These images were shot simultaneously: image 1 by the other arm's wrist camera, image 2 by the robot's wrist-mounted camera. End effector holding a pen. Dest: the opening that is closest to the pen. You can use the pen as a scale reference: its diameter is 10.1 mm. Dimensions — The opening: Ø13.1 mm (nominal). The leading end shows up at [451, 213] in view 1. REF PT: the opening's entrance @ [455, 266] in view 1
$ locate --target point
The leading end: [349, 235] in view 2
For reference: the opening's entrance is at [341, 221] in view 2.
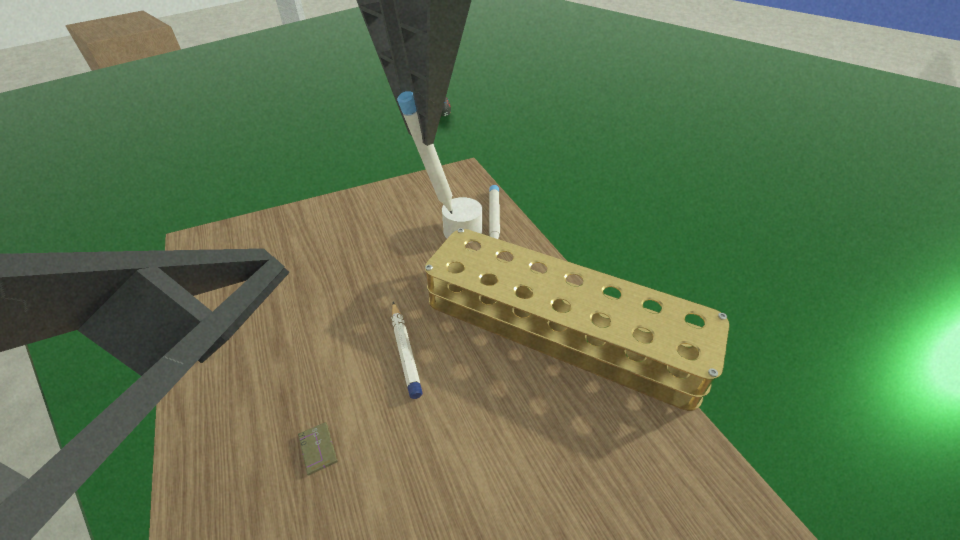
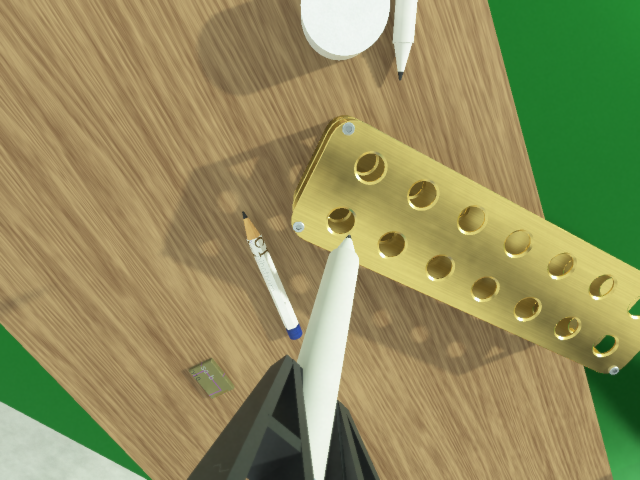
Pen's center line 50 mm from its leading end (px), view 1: [430, 159]
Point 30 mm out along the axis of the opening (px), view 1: [454, 236]
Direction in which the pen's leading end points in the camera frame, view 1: [0.23, 0.60, 0.77]
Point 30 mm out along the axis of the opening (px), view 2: [348, 245]
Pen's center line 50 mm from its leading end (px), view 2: [326, 332]
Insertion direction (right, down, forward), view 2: [-0.04, -0.37, 0.93]
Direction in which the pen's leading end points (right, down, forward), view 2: [0.18, -0.49, 0.85]
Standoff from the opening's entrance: 43.7 mm
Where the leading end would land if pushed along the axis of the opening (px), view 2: [338, 202]
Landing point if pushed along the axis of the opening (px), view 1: [454, 258]

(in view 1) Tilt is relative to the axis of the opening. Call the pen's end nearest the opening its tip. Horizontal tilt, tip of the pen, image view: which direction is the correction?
Left

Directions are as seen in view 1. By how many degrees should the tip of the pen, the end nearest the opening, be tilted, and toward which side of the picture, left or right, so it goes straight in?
13° to the left

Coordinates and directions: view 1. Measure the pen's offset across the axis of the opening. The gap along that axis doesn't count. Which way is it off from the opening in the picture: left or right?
Left

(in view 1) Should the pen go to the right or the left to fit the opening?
It should go to the right.

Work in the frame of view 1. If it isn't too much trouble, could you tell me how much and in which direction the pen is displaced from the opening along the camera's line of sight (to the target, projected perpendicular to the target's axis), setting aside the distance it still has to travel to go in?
9.7 mm away from the camera

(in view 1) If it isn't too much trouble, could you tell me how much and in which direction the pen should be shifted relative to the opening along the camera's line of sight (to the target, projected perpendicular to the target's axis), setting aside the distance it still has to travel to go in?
9.7 mm toward the camera

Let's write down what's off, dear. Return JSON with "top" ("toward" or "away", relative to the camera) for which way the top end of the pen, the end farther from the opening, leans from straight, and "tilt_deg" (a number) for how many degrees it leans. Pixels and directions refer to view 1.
{"top": "toward", "tilt_deg": 7}

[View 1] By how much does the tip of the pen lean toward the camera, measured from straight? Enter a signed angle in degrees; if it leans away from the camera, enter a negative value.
-7°

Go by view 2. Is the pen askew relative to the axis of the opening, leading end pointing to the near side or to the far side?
Near side

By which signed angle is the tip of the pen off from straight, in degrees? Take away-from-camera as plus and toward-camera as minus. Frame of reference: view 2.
-4°
